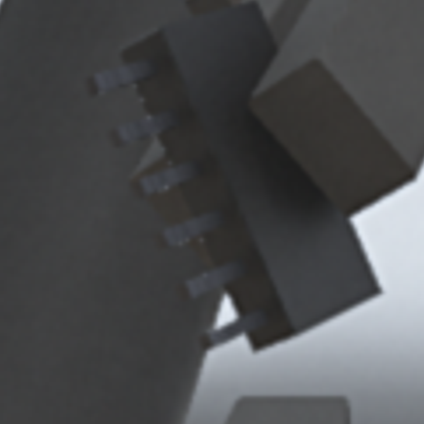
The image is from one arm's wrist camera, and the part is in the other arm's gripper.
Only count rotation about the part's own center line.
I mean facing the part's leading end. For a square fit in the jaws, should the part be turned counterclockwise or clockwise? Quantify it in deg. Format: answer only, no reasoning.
6° counterclockwise
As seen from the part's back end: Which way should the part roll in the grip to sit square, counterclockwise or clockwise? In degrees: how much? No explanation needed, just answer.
6° clockwise
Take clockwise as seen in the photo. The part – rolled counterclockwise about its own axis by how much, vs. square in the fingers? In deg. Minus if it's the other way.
-6
